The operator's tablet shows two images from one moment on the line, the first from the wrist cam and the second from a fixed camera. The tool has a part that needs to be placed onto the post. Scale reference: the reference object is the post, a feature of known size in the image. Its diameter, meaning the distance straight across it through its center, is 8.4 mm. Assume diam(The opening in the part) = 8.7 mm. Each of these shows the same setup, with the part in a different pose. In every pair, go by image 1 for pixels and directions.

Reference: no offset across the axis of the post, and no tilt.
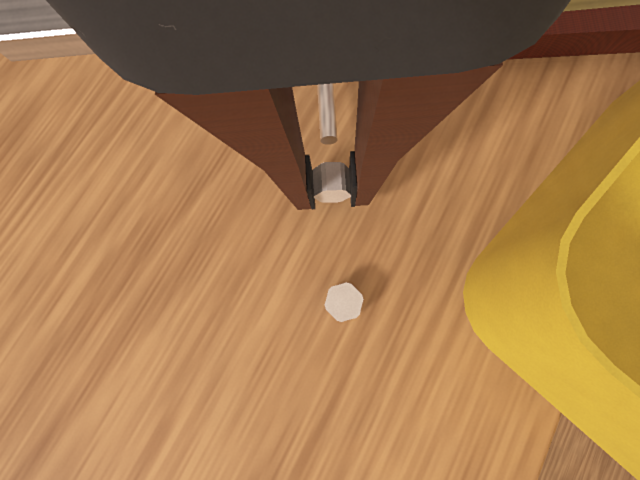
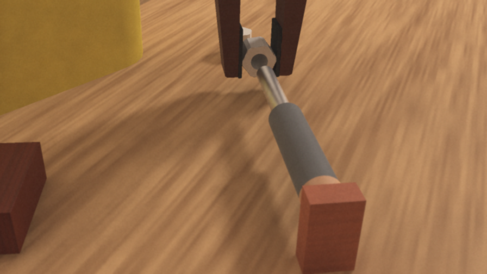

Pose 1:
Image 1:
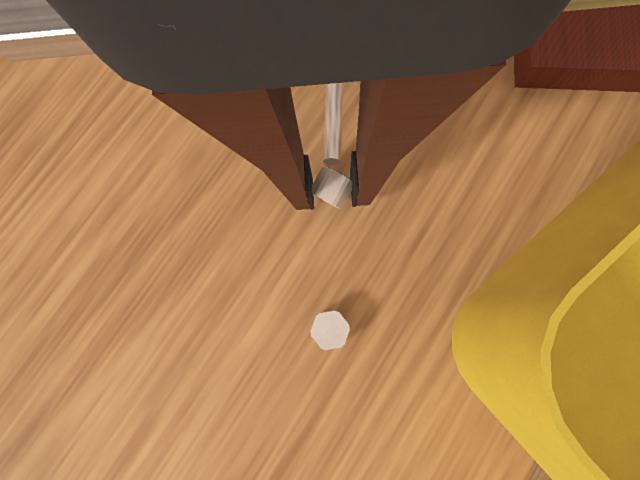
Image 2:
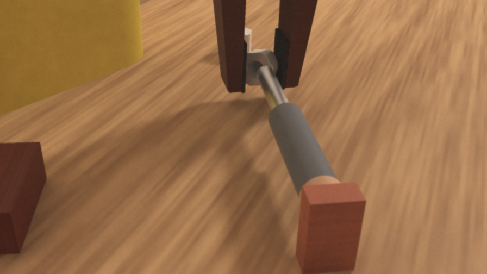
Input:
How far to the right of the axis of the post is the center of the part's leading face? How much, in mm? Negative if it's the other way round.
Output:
3.6
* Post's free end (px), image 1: (331, 161)
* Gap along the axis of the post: 6.3 mm

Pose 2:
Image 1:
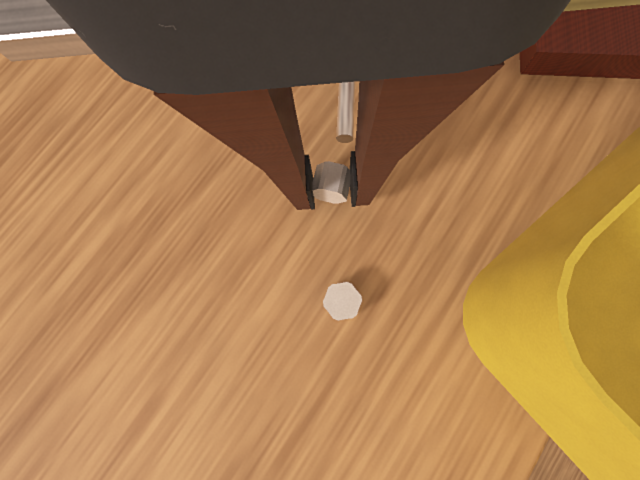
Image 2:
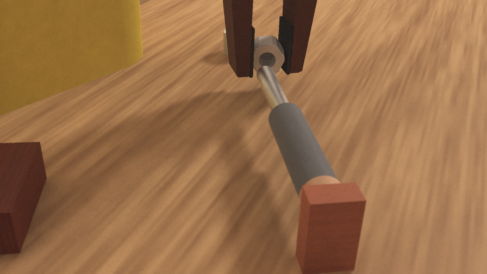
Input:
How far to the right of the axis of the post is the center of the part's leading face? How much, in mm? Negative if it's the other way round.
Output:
-4.3
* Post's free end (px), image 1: (344, 138)
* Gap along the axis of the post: 16.6 mm

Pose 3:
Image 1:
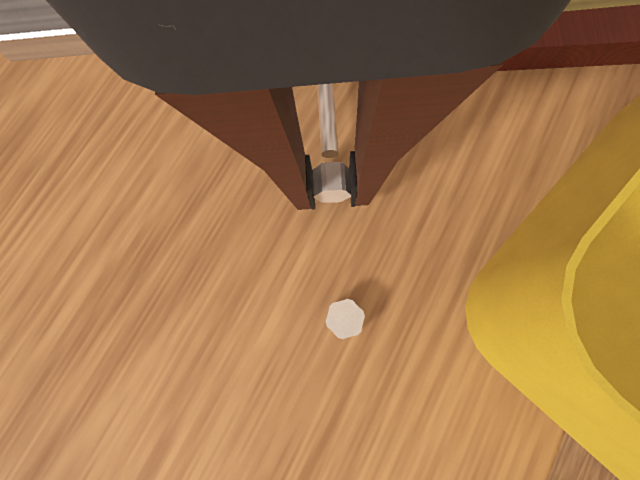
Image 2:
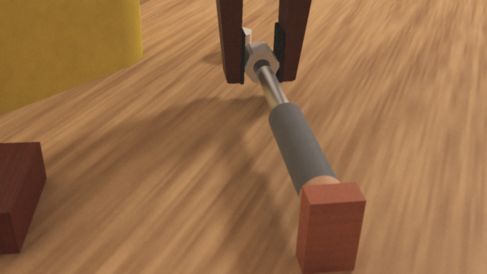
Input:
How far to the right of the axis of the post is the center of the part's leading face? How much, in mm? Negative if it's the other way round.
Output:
0.0
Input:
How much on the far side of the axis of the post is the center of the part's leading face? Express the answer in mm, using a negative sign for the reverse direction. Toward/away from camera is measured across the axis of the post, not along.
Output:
0.0
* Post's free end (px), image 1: (329, 154)
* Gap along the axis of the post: 8.0 mm

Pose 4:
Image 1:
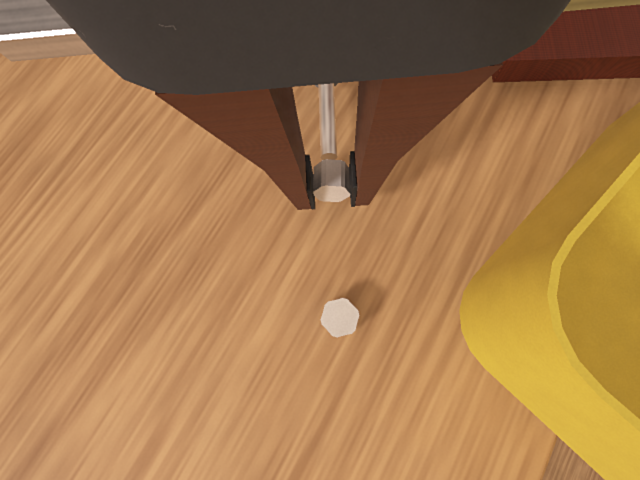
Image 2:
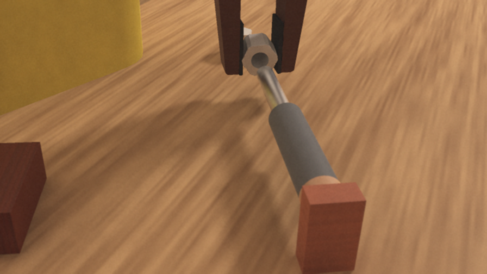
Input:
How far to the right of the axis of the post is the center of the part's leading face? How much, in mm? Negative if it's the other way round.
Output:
1.2
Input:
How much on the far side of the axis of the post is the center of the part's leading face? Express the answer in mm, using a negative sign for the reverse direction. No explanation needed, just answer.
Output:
-3.7
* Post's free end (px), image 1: (329, 157)
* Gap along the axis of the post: 8.1 mm

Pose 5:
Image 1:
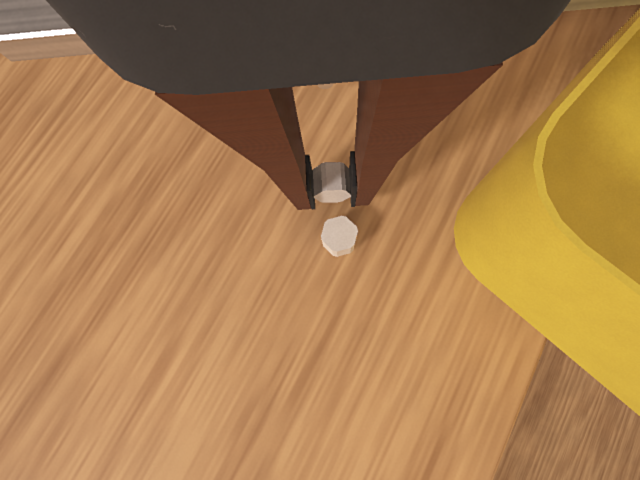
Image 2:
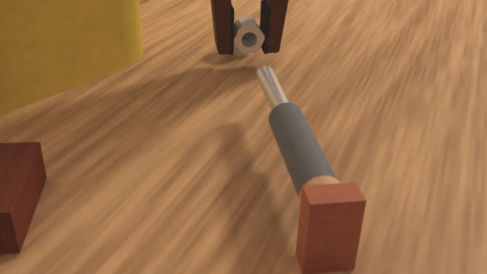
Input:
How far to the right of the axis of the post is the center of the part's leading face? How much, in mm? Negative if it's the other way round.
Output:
0.0
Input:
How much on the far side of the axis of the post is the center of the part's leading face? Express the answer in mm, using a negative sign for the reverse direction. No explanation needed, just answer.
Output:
-0.1
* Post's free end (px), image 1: (325, 83)
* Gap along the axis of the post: 47.6 mm
